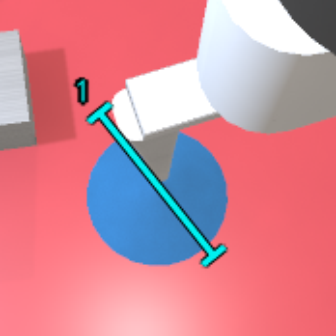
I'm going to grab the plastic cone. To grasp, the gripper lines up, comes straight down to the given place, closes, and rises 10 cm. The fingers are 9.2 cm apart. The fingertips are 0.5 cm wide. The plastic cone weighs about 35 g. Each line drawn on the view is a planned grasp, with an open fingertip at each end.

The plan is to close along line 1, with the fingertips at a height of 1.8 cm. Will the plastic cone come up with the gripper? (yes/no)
no
